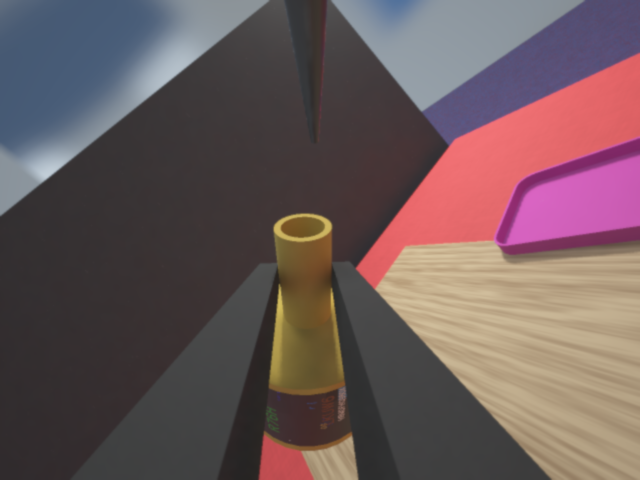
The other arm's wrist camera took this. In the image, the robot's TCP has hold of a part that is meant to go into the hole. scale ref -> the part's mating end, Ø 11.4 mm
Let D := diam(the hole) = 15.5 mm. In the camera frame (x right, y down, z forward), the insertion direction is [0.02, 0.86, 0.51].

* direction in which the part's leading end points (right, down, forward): [0.05, 0.78, 0.63]
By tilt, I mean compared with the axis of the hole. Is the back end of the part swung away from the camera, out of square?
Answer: No
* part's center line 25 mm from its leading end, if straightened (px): [312, 36]
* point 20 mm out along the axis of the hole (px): [299, 169]
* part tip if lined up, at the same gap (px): [298, 141]
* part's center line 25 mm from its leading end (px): [308, 36]
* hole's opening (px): [302, 226]
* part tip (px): [314, 142]
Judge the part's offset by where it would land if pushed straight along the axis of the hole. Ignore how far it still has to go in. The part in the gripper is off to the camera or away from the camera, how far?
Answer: To the camera, 1.9 mm.
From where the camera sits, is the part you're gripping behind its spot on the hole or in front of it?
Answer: In front
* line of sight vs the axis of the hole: 62°
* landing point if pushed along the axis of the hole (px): [316, 228]
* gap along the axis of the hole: 28.6 mm
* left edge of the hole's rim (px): [280, 227]
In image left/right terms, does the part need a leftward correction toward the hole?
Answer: Yes
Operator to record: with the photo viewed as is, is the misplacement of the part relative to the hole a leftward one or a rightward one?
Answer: Rightward
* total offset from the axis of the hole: 5.1 mm
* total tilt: 8°
